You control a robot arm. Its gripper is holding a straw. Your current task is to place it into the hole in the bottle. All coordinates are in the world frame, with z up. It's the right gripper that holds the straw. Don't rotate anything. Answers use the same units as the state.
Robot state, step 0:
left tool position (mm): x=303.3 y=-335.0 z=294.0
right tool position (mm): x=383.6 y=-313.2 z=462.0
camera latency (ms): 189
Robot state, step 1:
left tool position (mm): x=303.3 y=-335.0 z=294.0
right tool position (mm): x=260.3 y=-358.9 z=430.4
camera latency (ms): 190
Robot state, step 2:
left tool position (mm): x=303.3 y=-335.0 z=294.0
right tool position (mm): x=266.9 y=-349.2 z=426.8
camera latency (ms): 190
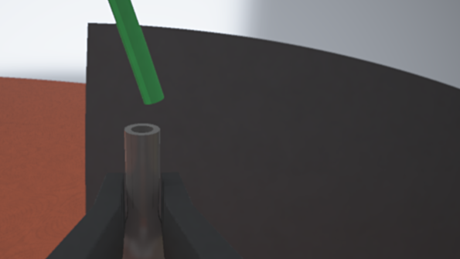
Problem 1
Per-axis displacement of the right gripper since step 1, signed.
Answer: x=6.6 y=9.7 z=-3.6
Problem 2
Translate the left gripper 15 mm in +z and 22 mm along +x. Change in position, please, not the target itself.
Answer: x=22.0 y=0.0 z=15.0
